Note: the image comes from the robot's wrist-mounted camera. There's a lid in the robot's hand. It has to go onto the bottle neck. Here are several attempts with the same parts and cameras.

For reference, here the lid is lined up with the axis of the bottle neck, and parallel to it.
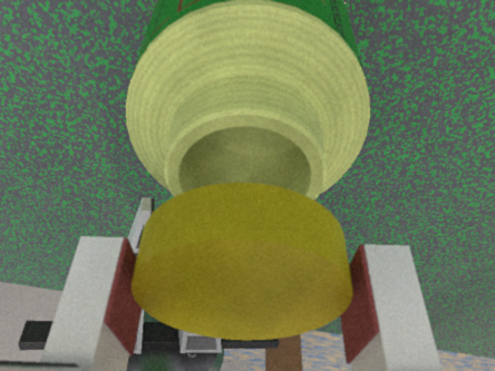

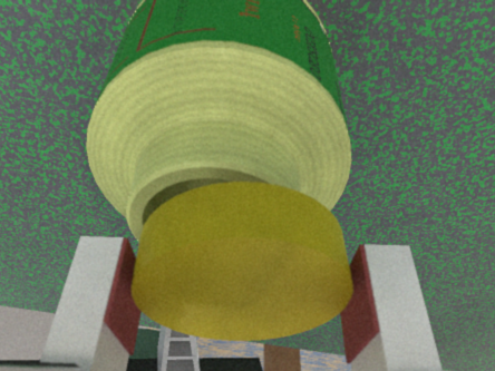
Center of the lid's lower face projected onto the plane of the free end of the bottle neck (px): (241, 231)
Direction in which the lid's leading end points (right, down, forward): [0.01, -0.85, 0.53]
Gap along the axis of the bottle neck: 7.9 mm

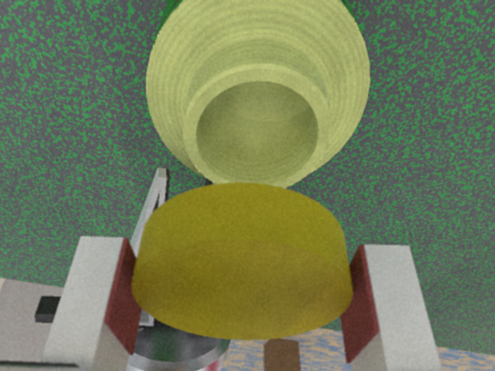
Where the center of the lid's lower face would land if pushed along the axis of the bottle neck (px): (243, 148)
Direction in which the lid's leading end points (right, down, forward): [0.04, -0.85, 0.52]
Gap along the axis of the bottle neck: 47.3 mm

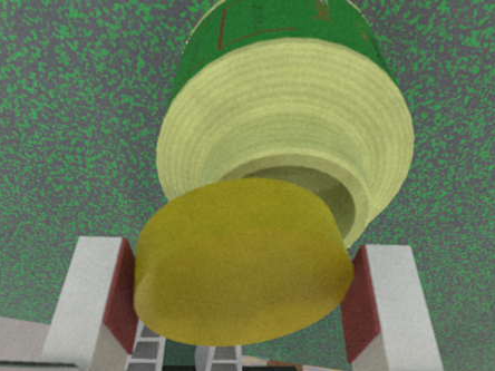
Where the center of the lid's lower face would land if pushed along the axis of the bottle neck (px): (238, 221)
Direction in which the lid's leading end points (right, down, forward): [-0.13, -0.81, 0.58]
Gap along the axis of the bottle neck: 12.8 mm

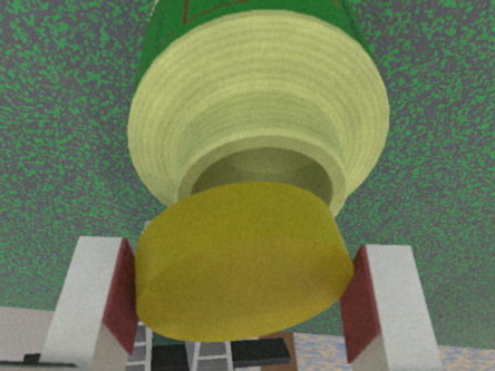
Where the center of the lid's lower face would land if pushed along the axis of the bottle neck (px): (234, 209)
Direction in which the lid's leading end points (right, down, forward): [-0.16, -0.84, 0.52]
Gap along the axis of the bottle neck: 16.2 mm

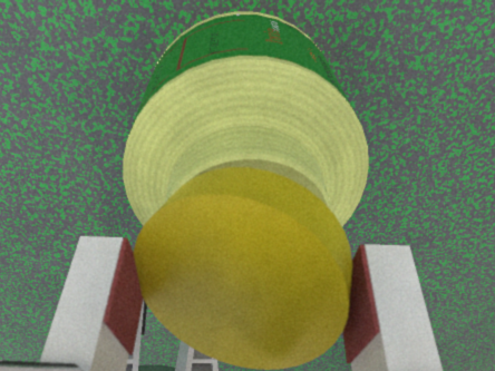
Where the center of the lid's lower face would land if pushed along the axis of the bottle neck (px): (247, 231)
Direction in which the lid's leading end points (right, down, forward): [0.31, -0.59, 0.75]
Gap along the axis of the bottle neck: 12.8 mm

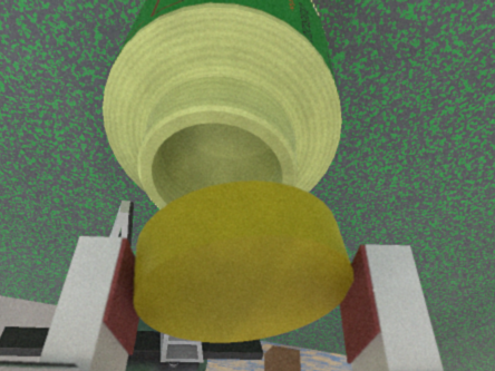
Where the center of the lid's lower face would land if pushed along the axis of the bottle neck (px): (241, 186)
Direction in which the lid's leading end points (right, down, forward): [-0.10, -0.84, 0.54]
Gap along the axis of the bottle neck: 28.2 mm

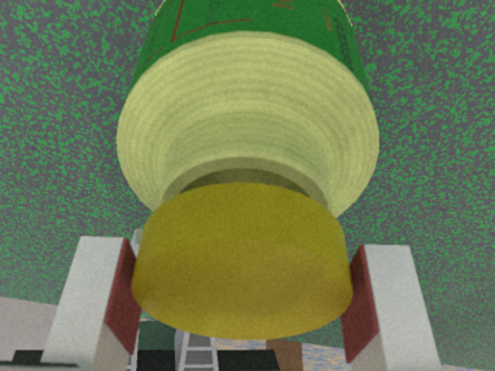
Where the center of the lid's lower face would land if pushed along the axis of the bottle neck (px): (243, 221)
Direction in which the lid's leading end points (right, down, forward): [0.04, -0.85, 0.52]
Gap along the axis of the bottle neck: 11.6 mm
